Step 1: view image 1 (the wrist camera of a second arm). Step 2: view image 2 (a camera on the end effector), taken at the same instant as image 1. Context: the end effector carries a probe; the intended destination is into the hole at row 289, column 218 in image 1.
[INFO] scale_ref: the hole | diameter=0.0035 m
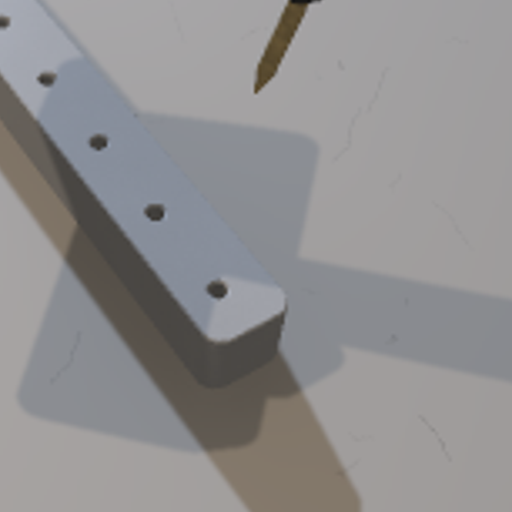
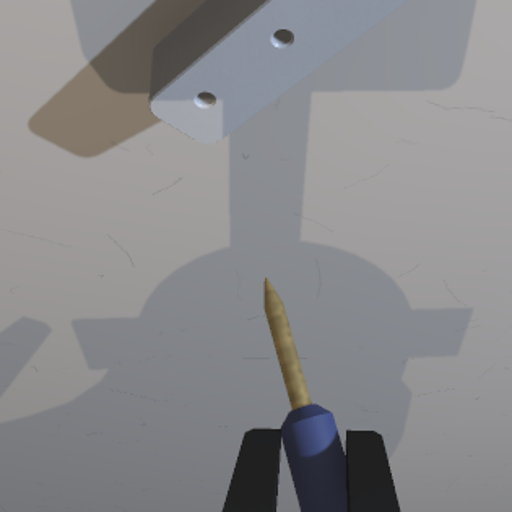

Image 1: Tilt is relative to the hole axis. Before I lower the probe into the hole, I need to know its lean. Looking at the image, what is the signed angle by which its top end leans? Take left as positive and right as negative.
-15°

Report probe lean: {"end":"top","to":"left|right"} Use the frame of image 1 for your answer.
{"end":"top","to":"right"}

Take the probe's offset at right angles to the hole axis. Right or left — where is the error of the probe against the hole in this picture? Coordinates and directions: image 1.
Right

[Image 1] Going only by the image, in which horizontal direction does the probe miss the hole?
Rightward

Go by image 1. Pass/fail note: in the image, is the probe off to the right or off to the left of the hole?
Off to the right

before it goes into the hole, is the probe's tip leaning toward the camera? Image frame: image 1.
yes

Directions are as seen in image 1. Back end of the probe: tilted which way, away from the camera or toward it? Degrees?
Away from the camera, 11°

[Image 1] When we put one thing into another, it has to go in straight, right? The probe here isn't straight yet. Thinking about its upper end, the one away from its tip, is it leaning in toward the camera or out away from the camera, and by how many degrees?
Out away from the camera, 11 degrees.

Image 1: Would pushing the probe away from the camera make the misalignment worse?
Yes

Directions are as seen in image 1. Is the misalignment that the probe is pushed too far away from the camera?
Yes

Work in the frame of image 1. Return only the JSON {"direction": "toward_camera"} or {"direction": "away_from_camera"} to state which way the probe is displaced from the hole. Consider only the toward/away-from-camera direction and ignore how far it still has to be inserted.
{"direction": "away_from_camera"}
